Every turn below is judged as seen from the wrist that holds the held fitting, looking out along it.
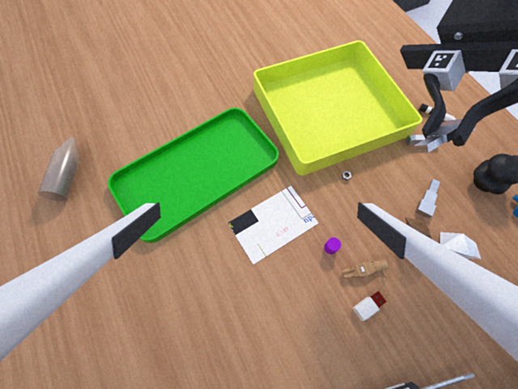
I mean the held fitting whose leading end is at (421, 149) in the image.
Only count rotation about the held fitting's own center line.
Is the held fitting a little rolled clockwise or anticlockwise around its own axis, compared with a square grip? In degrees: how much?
Clockwise, 17°

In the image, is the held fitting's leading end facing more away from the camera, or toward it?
Toward
